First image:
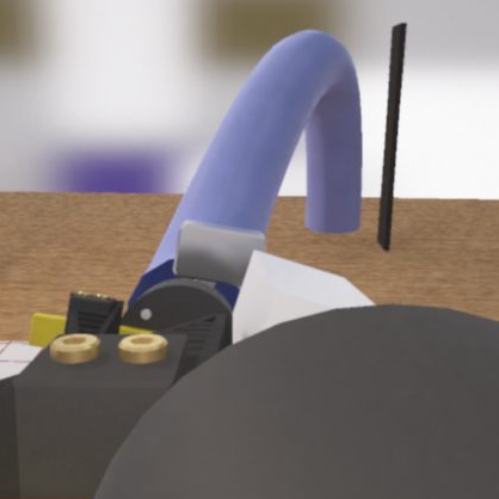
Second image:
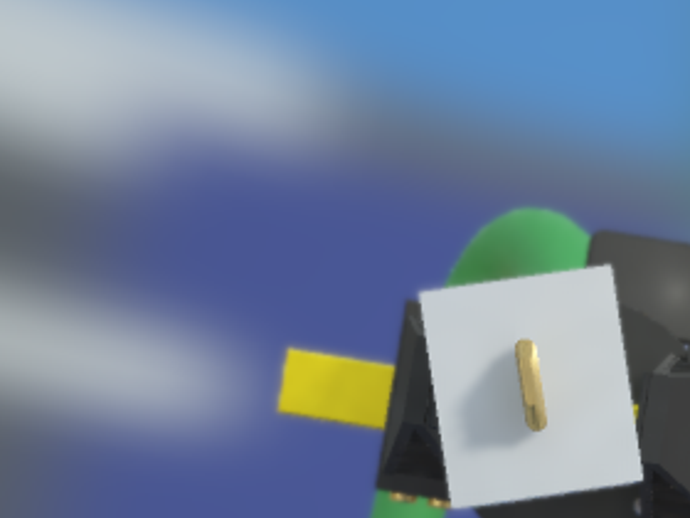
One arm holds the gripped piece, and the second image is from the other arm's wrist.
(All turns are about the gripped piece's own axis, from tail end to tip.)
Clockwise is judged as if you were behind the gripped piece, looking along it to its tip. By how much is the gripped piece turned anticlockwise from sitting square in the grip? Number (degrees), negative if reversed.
-18
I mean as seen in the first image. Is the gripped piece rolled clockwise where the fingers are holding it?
Yes
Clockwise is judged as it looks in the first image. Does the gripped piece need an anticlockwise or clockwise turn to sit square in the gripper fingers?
Anticlockwise
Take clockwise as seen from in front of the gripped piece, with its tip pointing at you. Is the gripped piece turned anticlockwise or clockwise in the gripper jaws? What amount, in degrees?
18 degrees anticlockwise
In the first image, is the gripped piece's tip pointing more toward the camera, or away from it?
Away
